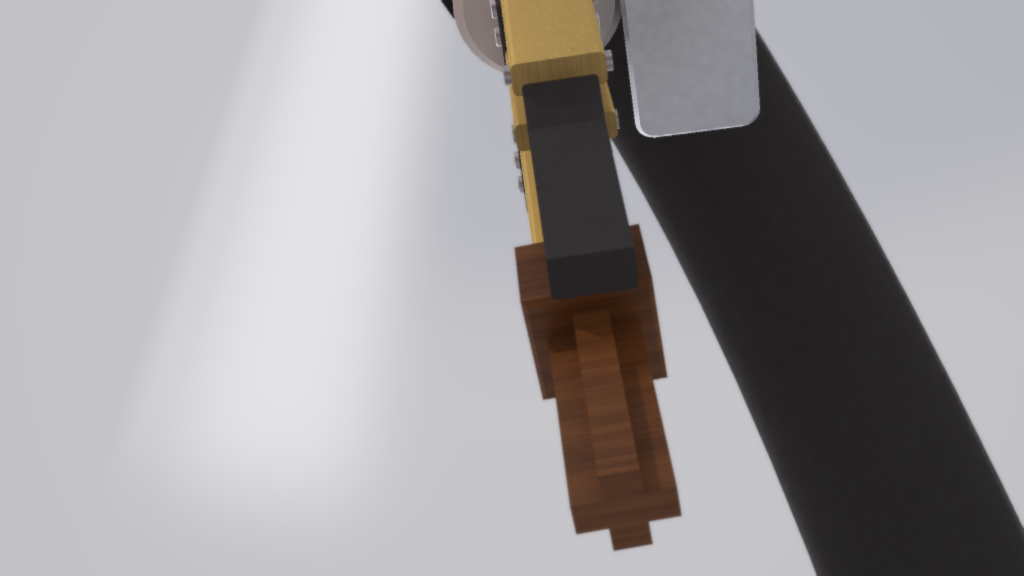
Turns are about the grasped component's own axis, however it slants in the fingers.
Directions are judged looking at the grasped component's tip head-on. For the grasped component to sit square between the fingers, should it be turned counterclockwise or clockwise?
Clockwise
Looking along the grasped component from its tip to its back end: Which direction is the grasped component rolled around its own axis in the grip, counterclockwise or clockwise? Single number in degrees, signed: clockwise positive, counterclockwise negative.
-3
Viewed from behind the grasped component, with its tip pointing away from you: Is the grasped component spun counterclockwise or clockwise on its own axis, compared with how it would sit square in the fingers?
Clockwise
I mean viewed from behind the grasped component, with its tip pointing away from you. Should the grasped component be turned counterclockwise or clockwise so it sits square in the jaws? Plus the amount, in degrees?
3° counterclockwise
